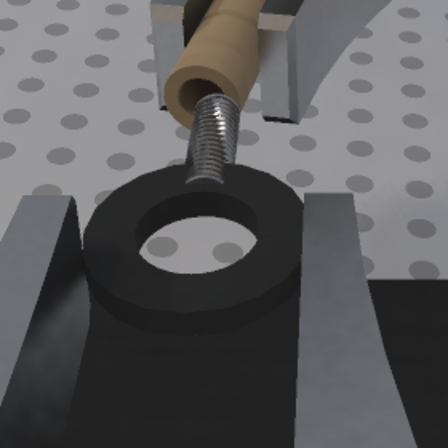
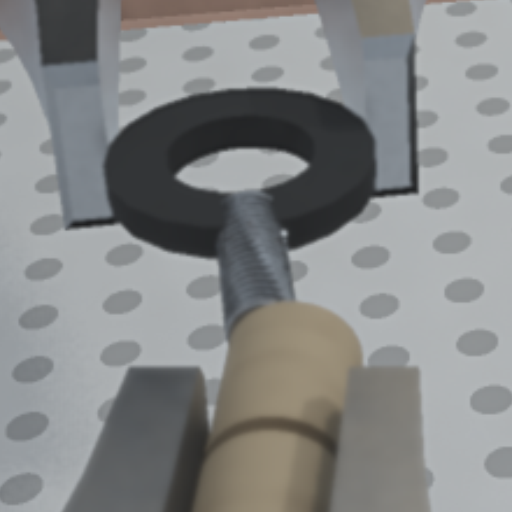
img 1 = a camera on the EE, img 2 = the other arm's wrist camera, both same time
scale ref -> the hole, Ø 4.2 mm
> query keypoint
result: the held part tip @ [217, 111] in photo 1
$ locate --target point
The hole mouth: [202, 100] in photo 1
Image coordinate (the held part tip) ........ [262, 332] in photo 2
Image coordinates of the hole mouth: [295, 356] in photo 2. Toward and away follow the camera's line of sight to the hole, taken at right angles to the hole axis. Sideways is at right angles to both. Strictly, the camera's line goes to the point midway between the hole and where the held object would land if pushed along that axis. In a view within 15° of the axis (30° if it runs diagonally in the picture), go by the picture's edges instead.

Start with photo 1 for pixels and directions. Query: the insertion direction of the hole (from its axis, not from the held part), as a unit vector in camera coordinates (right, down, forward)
[0.20, -0.45, 0.87]

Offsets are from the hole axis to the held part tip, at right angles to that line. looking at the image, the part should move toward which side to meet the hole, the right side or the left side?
the left side

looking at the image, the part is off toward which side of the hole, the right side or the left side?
the right side

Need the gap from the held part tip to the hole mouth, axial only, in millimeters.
1.7 mm

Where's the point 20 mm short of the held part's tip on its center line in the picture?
[193, 275]

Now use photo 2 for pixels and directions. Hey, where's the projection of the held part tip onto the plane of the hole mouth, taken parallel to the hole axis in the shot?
[258, 353]

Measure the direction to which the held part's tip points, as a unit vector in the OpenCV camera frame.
[0.18, 0.47, -0.86]

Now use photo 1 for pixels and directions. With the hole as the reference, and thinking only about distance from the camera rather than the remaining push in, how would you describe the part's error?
Closer to the camera than the target

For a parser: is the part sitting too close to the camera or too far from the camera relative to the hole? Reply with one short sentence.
It is too close to the camera.

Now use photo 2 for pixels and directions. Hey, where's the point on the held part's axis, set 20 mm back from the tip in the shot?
[238, 142]

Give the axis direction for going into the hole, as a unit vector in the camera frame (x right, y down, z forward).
[-0.01, 0.49, -0.87]

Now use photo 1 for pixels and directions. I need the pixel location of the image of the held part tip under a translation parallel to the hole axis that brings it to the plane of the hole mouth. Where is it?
[223, 100]

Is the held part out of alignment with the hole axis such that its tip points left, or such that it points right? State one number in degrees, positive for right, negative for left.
-10.1

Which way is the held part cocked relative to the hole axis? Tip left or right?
Left

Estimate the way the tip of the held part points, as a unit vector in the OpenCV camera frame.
[0.01, -0.46, 0.89]

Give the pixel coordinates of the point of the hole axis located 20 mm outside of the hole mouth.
[122, 253]
